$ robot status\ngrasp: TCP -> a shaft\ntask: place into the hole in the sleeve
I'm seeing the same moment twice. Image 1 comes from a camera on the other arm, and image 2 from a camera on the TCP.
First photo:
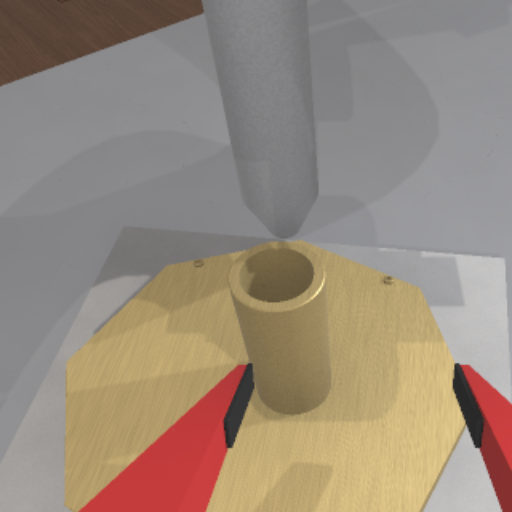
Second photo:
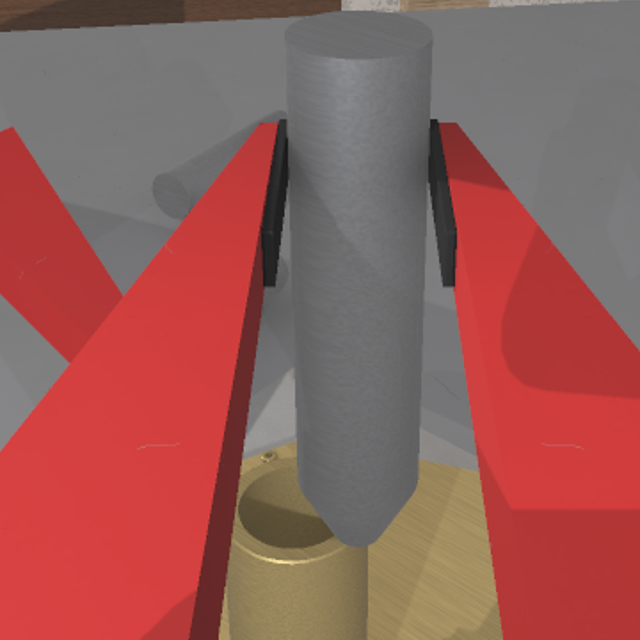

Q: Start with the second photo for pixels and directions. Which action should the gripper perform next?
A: Shift the shaft 12.6 mm left and 10.7 mm to the far side. Then guide it straight in.
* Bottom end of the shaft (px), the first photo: (284, 228)
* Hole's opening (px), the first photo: (276, 274)
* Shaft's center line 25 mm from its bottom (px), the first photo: (275, 158)
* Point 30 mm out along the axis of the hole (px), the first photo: (263, 192)
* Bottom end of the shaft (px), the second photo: (357, 528)
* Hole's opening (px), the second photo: (294, 505)
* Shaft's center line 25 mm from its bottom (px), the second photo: (358, 427)
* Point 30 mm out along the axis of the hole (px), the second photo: (291, 388)
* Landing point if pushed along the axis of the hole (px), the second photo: (357, 543)
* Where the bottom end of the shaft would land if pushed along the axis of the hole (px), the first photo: (286, 237)
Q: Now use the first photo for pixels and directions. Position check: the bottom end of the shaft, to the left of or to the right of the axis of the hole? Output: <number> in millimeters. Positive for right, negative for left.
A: +4.6
